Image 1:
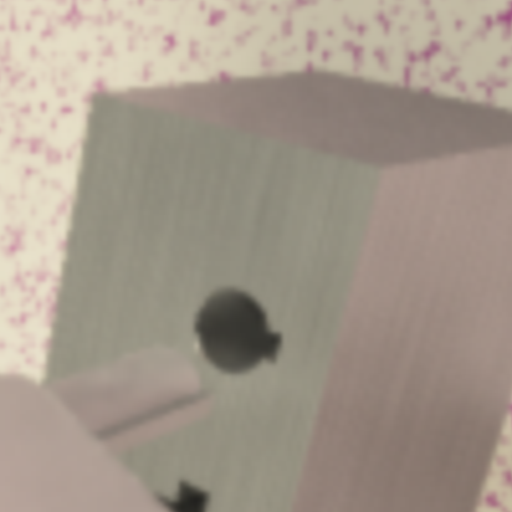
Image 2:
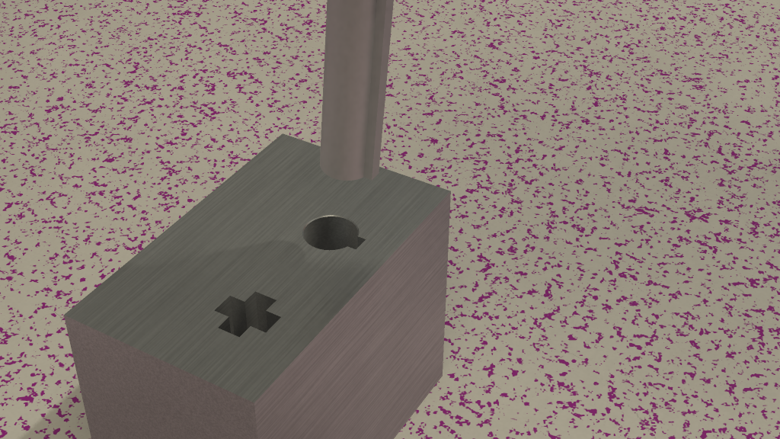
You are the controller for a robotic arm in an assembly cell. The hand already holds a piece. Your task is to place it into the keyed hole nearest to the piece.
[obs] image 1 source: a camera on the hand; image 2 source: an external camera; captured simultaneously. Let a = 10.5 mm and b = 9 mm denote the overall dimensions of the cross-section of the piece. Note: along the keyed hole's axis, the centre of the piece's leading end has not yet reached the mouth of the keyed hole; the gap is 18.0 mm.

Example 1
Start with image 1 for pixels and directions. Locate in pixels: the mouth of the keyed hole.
(230, 331)
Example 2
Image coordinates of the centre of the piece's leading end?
(164, 386)
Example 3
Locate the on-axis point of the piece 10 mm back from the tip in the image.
(110, 407)
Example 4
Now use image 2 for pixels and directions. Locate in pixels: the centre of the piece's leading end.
(345, 164)
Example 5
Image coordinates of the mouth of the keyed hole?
(330, 232)
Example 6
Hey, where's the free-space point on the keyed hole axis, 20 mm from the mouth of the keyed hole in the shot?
(327, 142)
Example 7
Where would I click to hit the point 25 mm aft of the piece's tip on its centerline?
(353, 40)
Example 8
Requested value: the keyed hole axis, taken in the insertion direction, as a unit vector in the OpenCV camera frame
[0.00, 0.80, 0.61]
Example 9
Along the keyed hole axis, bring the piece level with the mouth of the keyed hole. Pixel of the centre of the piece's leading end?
(347, 245)
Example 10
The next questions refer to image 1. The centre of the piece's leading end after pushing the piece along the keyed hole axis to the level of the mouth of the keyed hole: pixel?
(261, 358)
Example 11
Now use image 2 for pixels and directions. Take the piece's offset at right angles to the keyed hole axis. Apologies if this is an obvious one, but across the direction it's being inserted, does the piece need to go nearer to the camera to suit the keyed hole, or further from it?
further
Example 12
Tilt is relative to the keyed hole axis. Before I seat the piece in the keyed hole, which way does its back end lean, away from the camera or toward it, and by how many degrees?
Toward the camera, by 2.9 degrees.
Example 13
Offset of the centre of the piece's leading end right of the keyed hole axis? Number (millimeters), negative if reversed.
3
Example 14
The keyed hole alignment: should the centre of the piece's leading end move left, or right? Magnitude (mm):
Left, 3 mm
